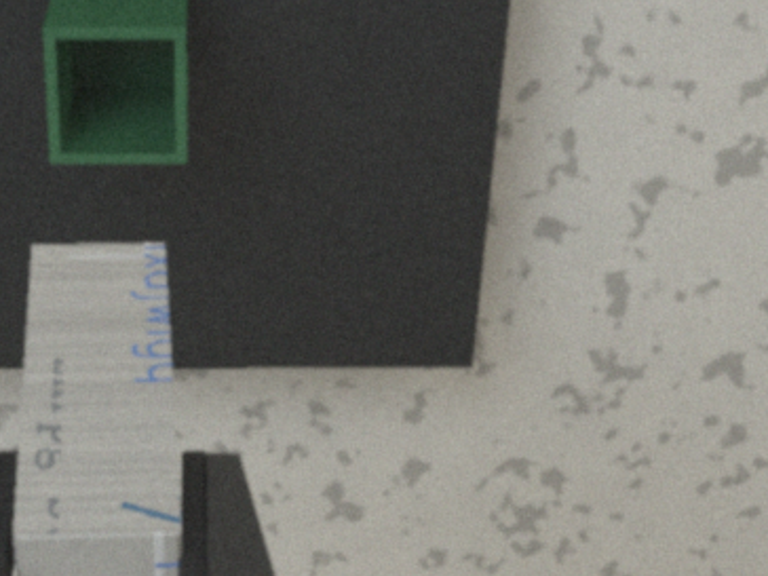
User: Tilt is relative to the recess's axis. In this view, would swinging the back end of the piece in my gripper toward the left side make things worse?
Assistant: No

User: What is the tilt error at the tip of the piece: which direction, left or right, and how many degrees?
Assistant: Left, 4°

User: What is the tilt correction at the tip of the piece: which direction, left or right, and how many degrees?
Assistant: Right, 4°

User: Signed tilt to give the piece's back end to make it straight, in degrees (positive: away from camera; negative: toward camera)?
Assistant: -7°

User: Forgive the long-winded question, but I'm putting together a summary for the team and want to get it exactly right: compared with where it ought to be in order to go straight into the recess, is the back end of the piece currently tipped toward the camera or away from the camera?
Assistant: Away

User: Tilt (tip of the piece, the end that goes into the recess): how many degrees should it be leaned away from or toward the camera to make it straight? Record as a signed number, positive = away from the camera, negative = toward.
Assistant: 7°

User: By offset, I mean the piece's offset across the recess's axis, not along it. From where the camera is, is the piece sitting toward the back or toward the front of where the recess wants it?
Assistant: back
